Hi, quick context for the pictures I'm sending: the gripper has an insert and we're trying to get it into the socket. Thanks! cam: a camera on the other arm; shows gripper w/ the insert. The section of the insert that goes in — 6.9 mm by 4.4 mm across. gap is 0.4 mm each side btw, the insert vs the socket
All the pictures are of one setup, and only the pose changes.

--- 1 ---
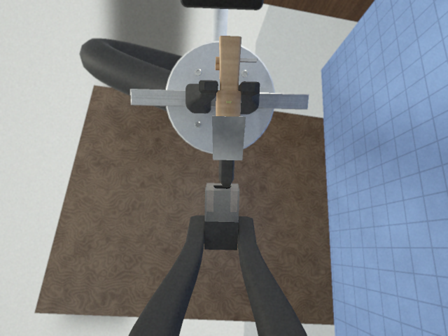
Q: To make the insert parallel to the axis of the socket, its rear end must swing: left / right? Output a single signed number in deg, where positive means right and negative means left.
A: 0
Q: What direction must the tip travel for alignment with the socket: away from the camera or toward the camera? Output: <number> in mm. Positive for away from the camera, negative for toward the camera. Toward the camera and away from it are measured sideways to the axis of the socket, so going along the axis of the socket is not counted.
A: 0
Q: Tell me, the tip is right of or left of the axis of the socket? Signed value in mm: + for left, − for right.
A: -2
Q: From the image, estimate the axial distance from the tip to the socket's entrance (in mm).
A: 0 mm

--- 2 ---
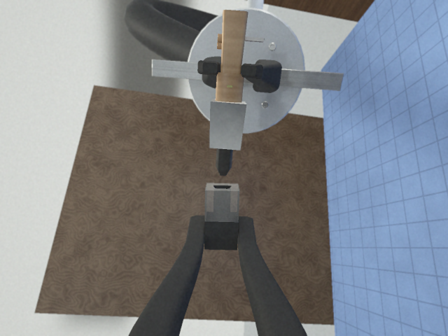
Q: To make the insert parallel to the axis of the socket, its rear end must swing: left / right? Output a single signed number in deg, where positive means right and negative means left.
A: -3
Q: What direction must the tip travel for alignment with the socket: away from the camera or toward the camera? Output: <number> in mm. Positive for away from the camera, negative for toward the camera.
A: 3
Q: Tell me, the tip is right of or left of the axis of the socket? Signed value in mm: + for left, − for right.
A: 0
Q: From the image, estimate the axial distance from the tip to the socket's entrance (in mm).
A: 6 mm

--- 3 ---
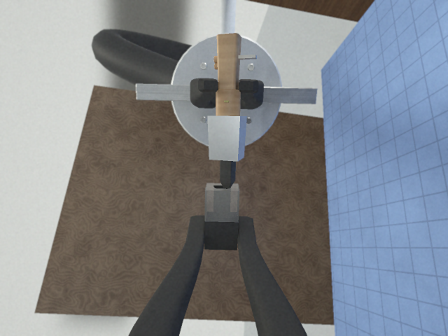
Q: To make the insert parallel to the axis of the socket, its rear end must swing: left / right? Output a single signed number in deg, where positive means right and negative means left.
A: 1
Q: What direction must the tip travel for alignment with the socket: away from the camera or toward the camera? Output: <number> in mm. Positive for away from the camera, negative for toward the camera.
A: 2
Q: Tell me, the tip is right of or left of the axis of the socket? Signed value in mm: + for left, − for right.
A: -2
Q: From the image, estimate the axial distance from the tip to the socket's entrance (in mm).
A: 0 mm

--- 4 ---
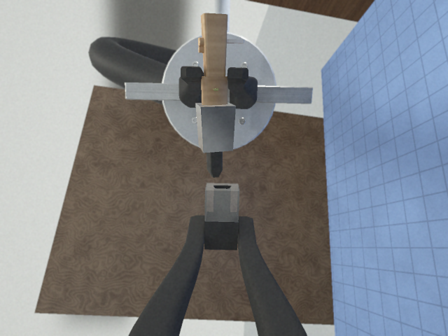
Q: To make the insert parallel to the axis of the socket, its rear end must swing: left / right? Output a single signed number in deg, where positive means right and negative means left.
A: 1
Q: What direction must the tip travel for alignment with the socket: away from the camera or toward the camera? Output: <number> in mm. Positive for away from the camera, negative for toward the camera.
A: 2
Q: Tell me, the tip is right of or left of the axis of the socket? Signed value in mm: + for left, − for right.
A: 3
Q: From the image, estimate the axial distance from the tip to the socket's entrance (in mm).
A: 5 mm

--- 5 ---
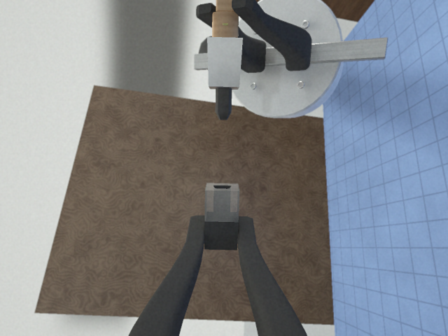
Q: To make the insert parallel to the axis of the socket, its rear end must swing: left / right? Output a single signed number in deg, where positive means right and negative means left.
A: 0
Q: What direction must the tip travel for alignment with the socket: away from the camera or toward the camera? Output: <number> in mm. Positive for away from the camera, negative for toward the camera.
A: 0
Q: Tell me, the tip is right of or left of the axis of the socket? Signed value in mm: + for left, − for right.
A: 0
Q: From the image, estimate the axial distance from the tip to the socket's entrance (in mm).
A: 29 mm
